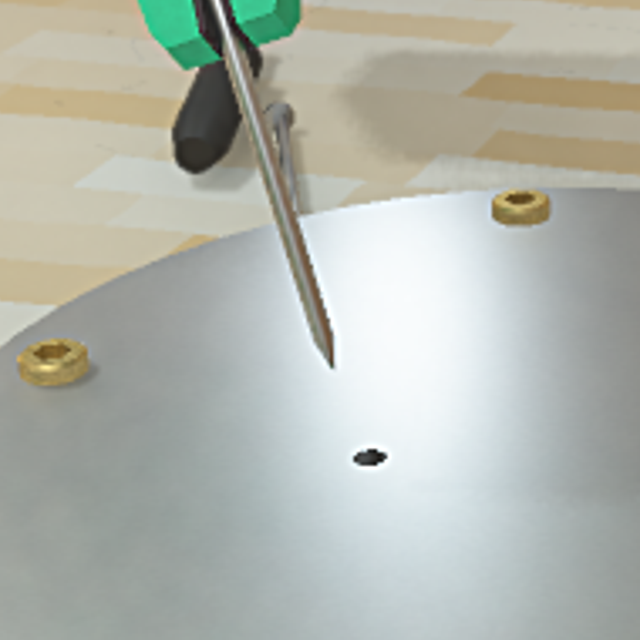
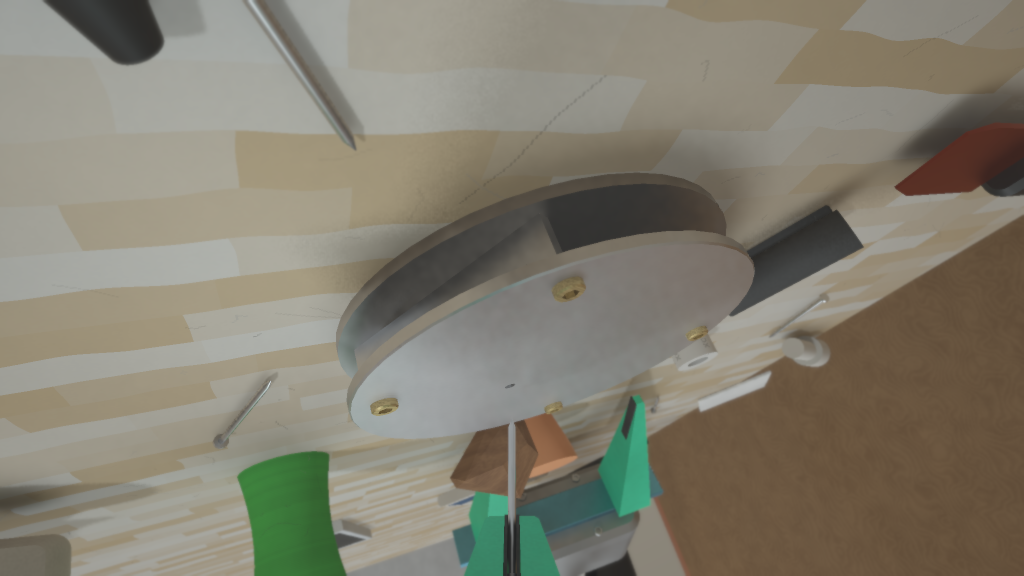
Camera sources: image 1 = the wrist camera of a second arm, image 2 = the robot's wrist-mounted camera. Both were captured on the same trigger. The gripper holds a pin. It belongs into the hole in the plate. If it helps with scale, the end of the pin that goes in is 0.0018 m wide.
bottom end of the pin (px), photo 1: [333, 370]
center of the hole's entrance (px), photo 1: [369, 457]
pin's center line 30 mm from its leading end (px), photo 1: [226, 26]
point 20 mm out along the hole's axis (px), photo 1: [350, 241]
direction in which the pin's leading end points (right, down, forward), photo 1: [0.30, 0.95, -0.03]
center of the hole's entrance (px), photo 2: [510, 386]
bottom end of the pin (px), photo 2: [512, 419]
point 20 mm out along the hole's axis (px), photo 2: [535, 460]
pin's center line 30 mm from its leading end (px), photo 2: [512, 528]
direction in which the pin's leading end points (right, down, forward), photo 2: [0.00, -0.56, 0.83]
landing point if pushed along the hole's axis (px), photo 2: [501, 388]
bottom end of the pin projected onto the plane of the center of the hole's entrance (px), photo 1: [342, 459]
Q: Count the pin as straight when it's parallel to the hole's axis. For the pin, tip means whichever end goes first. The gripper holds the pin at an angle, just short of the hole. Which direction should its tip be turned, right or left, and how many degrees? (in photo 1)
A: Left, 11.8 degrees
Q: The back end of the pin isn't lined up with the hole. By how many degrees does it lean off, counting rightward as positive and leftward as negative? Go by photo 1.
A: -11.8°
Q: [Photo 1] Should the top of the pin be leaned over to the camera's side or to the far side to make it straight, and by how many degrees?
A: To the camera's side, 31.7 degrees.
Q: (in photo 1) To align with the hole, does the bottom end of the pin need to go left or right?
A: right
